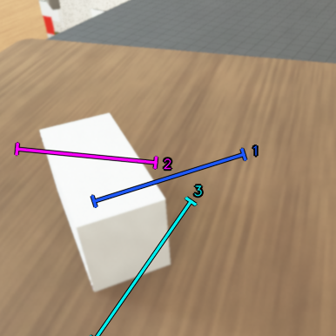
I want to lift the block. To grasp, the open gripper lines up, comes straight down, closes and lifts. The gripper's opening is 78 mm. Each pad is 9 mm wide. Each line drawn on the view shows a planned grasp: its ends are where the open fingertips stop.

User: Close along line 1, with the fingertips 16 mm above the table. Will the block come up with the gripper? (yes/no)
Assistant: no
